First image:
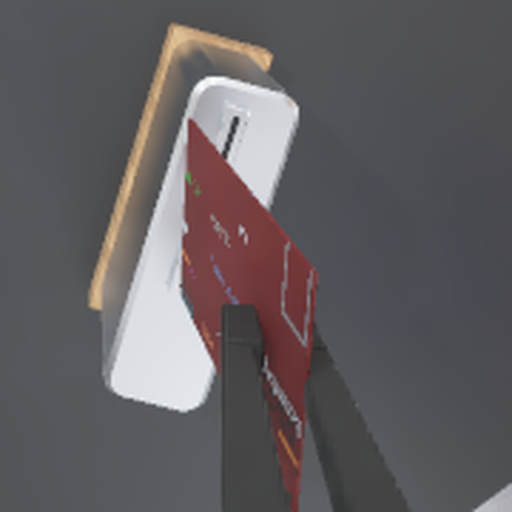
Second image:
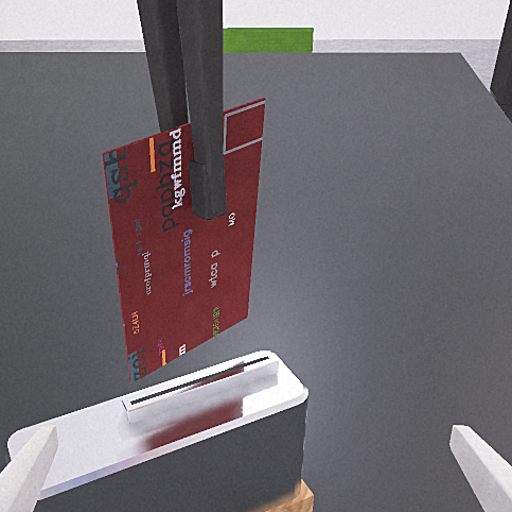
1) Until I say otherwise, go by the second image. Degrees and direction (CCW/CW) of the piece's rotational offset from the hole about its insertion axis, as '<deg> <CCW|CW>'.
14.8 CCW
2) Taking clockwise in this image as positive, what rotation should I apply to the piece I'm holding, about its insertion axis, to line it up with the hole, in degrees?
+14.8°
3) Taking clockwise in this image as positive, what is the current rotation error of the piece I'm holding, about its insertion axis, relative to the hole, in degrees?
-14.8°
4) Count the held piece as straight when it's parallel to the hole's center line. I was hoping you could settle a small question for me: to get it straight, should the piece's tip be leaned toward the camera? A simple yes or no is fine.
Yes
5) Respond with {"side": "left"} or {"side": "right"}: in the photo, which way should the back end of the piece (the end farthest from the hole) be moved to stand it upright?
{"side": "left"}
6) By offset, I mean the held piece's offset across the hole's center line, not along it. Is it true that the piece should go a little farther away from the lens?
No
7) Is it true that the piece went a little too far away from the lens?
Yes
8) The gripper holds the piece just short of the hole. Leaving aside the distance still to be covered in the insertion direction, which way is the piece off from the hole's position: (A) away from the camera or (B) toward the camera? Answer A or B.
A
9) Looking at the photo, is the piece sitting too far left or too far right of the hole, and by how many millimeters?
Too far left, 3.0 mm
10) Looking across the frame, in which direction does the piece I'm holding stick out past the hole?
To the left.
